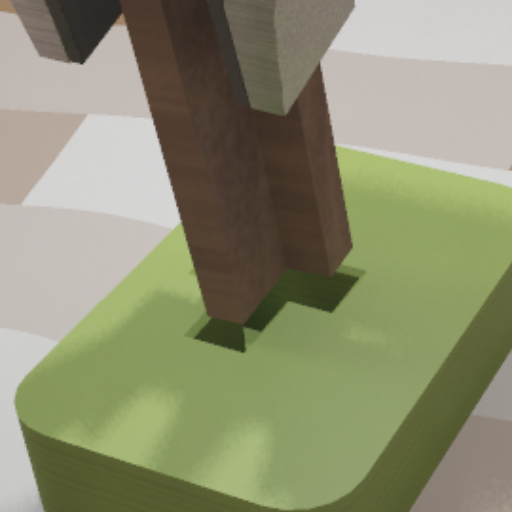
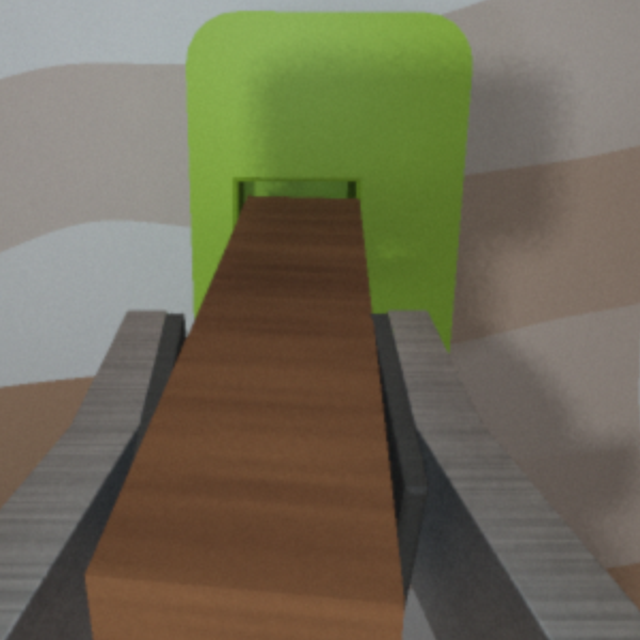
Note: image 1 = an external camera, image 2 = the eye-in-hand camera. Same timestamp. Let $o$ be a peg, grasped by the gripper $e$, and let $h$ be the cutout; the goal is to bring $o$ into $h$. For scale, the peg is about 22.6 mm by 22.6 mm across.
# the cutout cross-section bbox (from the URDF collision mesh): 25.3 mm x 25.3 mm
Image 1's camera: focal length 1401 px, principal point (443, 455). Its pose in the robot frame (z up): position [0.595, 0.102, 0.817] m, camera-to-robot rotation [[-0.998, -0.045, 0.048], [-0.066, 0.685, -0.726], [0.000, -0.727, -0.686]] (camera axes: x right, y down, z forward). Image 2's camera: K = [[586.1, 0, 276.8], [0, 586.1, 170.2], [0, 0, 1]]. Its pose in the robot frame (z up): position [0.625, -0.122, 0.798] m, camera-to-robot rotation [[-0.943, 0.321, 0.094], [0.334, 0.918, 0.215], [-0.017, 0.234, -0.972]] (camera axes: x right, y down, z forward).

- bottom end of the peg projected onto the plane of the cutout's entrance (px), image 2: (302, 240)
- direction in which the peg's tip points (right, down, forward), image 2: [0.10, -0.29, 0.95]

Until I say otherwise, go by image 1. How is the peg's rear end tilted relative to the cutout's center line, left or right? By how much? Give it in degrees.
6° left

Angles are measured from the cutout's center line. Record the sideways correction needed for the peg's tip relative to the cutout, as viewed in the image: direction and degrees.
Left, 6°
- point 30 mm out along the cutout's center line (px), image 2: (298, 302)
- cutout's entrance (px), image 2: (296, 239)

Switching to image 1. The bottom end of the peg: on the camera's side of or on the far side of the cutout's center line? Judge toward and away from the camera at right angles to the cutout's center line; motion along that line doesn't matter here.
camera's side

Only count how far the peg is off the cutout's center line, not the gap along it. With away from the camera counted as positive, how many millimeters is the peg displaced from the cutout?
-1 mm
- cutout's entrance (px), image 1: (256, 296)
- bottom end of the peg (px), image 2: (302, 248)
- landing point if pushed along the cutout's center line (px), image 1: (262, 299)

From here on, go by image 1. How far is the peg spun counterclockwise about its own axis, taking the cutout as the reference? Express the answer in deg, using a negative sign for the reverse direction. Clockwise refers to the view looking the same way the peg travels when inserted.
0
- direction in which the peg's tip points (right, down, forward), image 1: [0.10, 0.70, 0.70]
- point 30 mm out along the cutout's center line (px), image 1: (237, 134)
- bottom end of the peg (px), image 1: (259, 277)
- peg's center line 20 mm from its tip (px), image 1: (234, 171)
